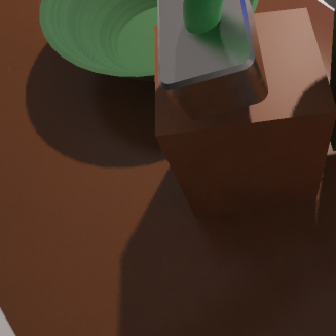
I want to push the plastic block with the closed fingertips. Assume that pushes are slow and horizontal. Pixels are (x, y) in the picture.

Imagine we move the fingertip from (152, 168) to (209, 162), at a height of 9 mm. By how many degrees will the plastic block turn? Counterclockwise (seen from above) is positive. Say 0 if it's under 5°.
0
